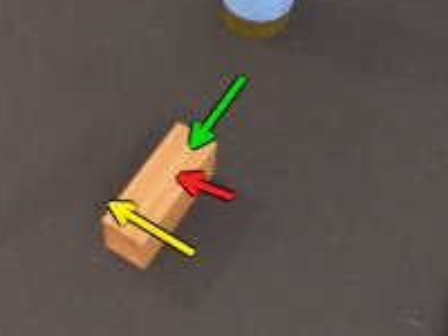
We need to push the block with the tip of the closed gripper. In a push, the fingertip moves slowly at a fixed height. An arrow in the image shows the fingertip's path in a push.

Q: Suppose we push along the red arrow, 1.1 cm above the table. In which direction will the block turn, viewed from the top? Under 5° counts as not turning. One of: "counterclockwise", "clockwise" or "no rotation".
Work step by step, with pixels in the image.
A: The push goes from (230, 196) to (181, 177).
In the image, it goes mostly left.
The center of mass is at (161, 195).
The push's line passes above the center of mass.
Pushing left, above the center of mass, turns it counterclockwise.
Answer: counterclockwise
